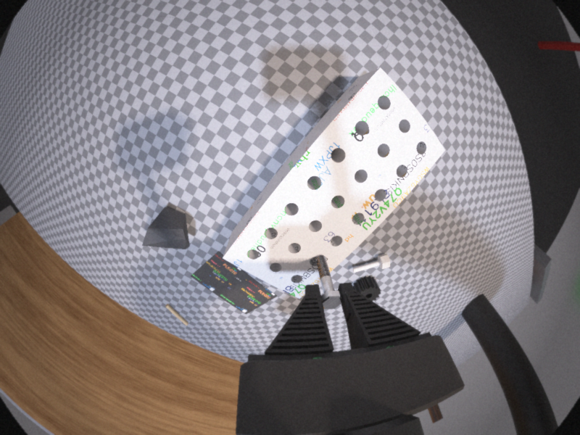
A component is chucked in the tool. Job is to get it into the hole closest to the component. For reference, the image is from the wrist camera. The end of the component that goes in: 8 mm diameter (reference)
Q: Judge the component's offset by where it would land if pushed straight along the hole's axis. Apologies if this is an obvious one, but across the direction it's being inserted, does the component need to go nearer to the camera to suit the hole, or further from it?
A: further
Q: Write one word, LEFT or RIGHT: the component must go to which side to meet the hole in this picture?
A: LEFT
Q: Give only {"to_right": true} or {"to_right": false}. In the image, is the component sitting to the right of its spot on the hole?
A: {"to_right": true}
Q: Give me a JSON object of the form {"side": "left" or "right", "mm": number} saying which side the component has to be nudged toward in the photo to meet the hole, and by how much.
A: {"side": "left", "mm": 4.2}
